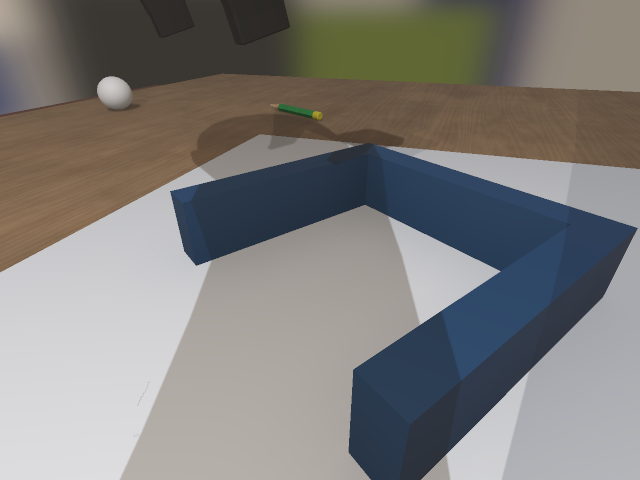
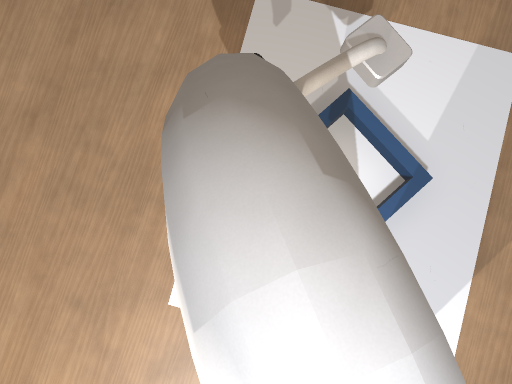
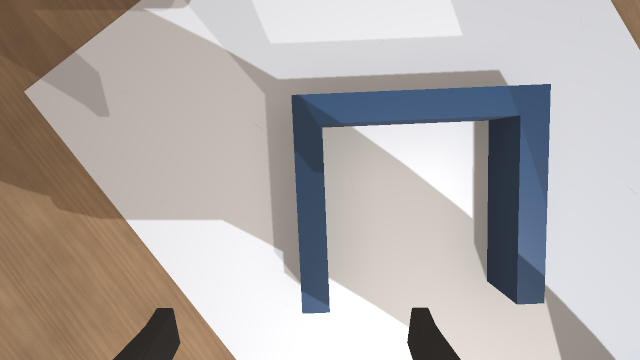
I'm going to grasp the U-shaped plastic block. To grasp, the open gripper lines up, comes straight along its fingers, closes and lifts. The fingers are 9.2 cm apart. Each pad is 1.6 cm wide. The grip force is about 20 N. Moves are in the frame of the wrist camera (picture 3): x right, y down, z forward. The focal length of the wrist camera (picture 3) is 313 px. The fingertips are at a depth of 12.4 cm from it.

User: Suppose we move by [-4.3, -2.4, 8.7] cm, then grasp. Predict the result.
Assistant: A finger hits the U-shaped plastic block on the way in.

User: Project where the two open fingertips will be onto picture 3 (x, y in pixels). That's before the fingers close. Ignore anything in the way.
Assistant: [172, 230] and [309, 230]

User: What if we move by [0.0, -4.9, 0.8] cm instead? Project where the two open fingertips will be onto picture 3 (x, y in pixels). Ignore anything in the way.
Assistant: [186, 200] and [403, 199]

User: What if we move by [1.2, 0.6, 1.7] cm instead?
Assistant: [220, 321] and [423, 320]

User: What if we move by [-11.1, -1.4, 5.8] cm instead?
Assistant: [32, 254] and [190, 254]
